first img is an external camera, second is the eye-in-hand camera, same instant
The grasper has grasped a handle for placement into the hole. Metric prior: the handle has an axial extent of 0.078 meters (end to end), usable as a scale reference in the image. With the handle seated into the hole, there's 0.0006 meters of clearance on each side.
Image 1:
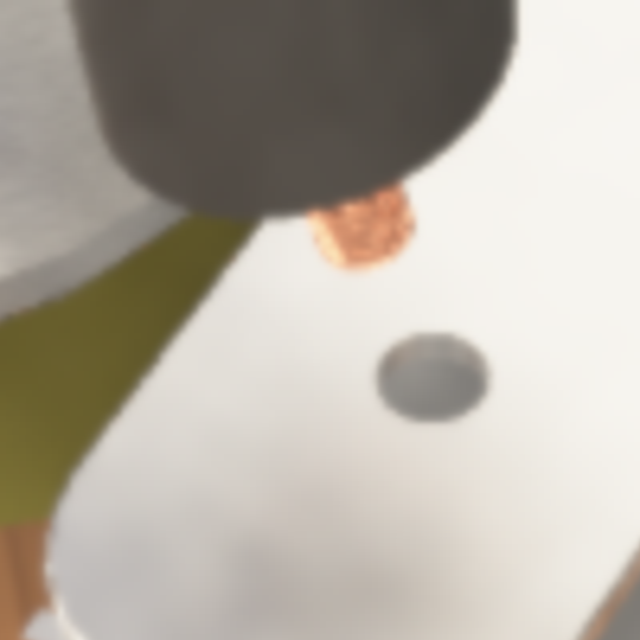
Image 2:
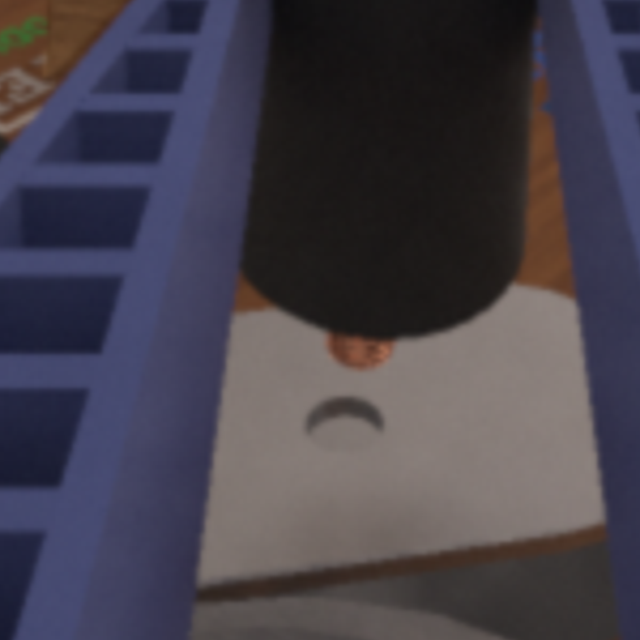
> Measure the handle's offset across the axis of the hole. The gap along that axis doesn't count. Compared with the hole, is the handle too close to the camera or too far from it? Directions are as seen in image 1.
Too far
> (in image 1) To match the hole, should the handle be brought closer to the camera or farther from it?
Closer
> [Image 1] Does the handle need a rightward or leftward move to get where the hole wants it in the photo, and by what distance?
Rightward, 4.5 mm
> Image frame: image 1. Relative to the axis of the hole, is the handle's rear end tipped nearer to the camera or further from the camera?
further
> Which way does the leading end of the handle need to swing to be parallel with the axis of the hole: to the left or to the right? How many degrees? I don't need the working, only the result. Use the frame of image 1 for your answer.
left, 11 degrees
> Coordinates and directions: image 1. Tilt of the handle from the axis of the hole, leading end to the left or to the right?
right
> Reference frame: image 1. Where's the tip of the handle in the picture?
(367, 235)
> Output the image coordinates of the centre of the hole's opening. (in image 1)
(432, 377)
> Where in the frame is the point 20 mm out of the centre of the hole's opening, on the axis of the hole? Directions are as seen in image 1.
(424, 201)
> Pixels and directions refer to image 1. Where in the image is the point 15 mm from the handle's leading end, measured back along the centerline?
(318, 93)
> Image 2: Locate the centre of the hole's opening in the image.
(344, 424)
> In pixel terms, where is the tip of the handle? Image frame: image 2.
(359, 343)
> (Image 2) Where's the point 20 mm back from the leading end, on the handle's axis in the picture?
(376, 213)
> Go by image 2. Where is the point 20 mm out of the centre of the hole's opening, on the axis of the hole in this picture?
(341, 283)
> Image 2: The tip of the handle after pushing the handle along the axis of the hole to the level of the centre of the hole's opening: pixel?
(360, 450)
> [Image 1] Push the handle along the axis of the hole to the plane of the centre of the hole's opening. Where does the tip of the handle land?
(375, 366)
